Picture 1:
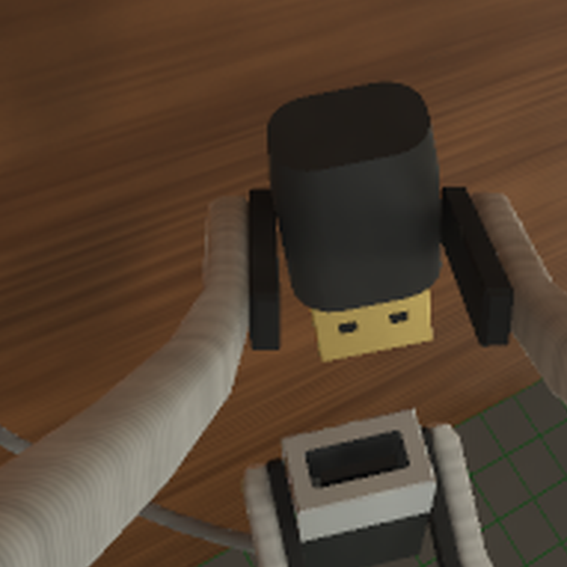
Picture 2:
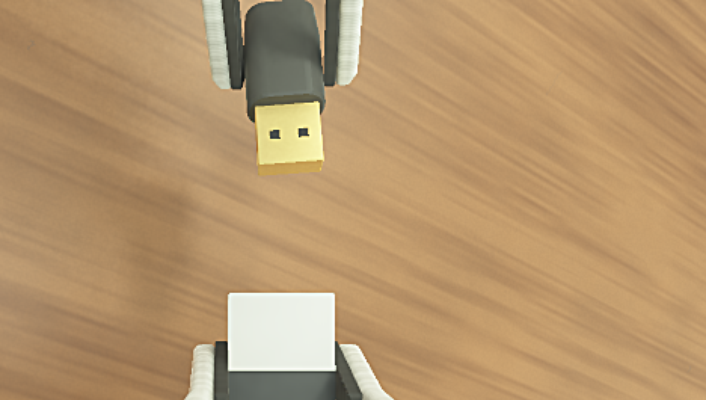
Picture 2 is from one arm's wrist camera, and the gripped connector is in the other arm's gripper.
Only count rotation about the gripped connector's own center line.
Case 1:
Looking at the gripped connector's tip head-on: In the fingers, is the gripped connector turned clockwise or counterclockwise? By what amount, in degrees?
7° clockwise
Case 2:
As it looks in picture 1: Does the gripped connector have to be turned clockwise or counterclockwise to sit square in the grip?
clockwise
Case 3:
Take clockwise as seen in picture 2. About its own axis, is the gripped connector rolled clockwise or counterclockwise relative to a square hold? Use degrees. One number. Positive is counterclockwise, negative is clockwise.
-7
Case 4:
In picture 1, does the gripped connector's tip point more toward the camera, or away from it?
away
